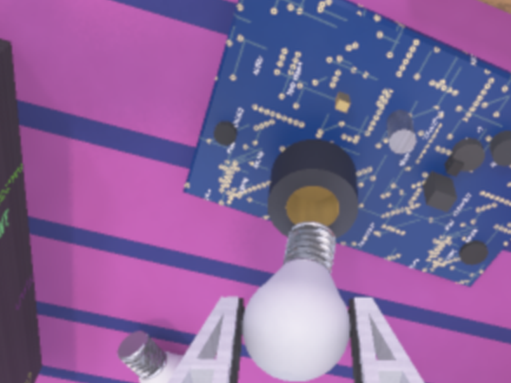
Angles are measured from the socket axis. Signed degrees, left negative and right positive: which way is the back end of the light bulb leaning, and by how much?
-7°
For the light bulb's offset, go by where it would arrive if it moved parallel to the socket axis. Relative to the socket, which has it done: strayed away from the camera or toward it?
away
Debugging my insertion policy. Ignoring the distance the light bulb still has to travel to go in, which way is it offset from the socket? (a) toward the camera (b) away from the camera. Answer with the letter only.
b
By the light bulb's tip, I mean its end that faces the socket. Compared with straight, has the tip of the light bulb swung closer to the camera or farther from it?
closer
